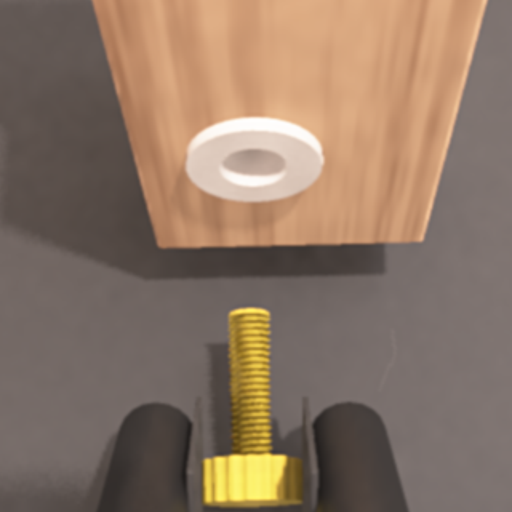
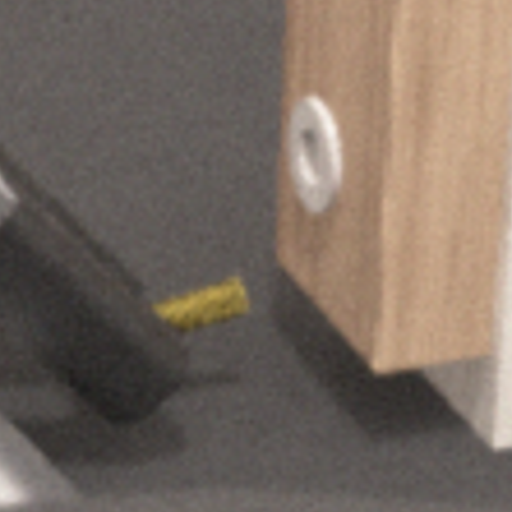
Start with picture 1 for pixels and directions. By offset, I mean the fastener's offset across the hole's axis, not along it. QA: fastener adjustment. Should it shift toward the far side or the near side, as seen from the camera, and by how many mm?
Near side, 18.5 mm
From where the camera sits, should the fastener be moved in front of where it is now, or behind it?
in front
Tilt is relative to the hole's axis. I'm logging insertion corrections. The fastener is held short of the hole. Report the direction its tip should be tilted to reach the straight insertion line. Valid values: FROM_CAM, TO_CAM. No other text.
FROM_CAM
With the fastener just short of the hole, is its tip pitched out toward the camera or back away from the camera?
Out toward the camera
